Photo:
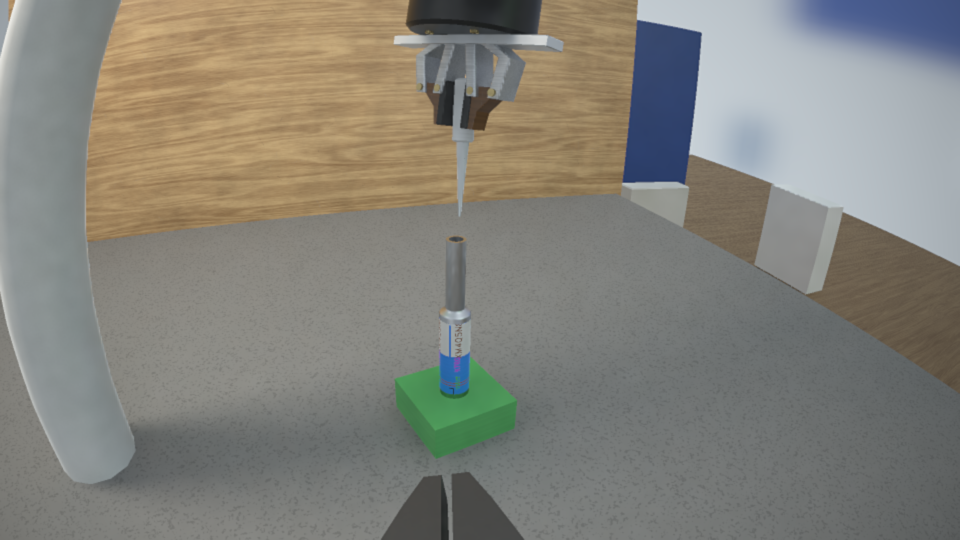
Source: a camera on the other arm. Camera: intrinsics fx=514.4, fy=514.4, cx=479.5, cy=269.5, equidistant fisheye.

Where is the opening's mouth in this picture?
x=456, y=239
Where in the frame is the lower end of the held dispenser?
x=459, y=216
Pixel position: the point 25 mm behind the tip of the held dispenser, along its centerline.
x=461, y=174
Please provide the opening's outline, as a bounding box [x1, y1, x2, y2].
[448, 236, 463, 241]
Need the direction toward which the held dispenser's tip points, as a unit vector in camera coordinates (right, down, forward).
[-0.05, 0.96, 0.28]
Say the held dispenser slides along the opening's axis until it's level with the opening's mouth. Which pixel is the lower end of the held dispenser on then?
x=459, y=234
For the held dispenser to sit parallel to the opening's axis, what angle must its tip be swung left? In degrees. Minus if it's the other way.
-1
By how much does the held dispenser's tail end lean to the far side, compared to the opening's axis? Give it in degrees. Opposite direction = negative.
+8
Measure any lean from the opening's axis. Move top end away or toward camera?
toward
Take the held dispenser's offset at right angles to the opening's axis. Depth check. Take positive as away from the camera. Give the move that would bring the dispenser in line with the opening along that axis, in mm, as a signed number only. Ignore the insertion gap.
-8
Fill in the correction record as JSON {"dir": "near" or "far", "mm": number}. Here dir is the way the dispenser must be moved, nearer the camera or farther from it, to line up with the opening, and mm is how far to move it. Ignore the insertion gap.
{"dir": "near", "mm": 8}
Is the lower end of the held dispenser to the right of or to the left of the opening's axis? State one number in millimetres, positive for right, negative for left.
+2
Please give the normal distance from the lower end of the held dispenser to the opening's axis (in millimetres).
8 mm
